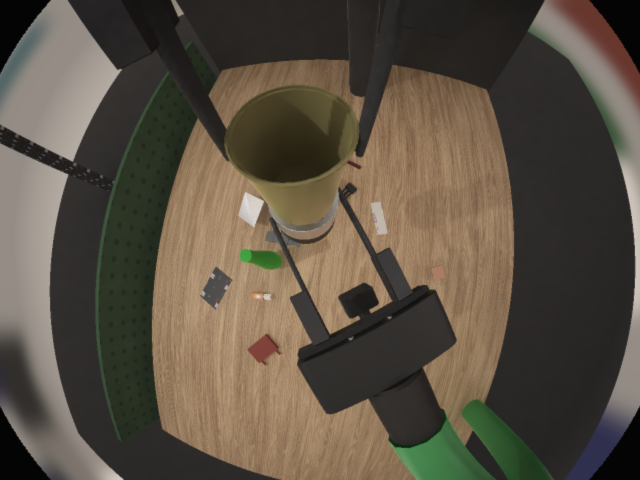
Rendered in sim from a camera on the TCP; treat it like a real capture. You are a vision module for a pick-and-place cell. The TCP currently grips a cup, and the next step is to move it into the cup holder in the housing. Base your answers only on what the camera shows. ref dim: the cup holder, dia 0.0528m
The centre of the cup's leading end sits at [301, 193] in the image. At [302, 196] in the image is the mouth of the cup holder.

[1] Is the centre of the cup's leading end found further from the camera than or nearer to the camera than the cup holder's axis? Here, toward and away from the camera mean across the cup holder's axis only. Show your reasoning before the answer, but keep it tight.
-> Tip at [301, 193], cup holder at [302, 196]
Gap along the axis ≈ 24.7 mm
Pushed straight in, it lands at [303, 205]
Its miss has a component of 8.9 px nearer to the camera
Scale that way ≈ 1.09 px/mm
Offset = 8.9 / 1.09 = 8.2 mm
=> Nearer
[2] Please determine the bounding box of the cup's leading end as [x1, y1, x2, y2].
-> [269, 165, 334, 225]
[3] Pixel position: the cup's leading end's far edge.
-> [297, 166]
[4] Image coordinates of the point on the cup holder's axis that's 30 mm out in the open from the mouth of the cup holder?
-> [300, 180]
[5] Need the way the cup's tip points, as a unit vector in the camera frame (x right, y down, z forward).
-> [-0.01, 0.21, 0.98]
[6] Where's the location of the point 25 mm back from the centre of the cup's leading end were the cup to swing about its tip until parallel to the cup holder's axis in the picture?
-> [298, 177]
